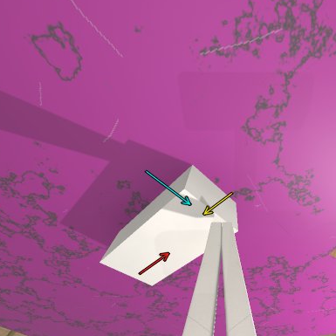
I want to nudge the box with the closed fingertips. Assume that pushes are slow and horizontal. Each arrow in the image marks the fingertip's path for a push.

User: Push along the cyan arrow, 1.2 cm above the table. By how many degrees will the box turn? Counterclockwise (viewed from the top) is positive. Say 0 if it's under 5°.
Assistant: -22
